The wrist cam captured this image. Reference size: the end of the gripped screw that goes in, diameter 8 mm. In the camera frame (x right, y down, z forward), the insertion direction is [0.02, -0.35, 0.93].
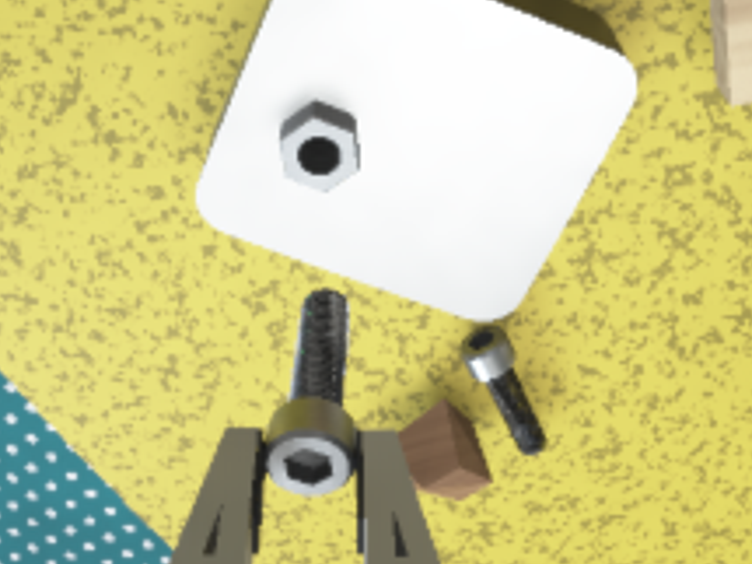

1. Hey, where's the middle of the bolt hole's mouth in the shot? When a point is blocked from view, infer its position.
[319, 156]
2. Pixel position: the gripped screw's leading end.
[326, 306]
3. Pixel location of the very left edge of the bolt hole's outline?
[297, 154]
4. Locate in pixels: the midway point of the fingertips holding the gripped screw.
[310, 447]
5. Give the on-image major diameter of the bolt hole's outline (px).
45
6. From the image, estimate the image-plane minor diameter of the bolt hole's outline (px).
39
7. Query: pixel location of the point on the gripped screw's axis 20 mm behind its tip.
[317, 383]
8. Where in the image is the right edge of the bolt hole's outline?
[341, 157]
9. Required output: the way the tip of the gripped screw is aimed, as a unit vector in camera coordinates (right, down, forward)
[0.05, -0.35, 0.93]
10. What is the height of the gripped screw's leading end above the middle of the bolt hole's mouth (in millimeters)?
44
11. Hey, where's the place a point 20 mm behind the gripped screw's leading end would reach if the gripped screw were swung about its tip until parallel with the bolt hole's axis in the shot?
[321, 384]
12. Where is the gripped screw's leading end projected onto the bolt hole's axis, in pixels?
[307, 283]
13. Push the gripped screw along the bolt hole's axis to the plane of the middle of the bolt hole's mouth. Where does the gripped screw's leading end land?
[334, 177]
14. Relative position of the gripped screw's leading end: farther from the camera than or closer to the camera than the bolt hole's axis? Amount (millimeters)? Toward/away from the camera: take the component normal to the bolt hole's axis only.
4 mm farther
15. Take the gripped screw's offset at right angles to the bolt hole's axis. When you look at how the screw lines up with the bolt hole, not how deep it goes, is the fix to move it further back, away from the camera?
No
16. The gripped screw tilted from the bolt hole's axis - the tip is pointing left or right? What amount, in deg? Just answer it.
2 degrees right
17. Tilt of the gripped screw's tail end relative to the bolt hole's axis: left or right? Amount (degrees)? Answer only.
2 degrees left
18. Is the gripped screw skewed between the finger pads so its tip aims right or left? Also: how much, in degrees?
3 degrees right
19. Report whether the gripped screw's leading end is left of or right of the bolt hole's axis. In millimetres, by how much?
3 mm right
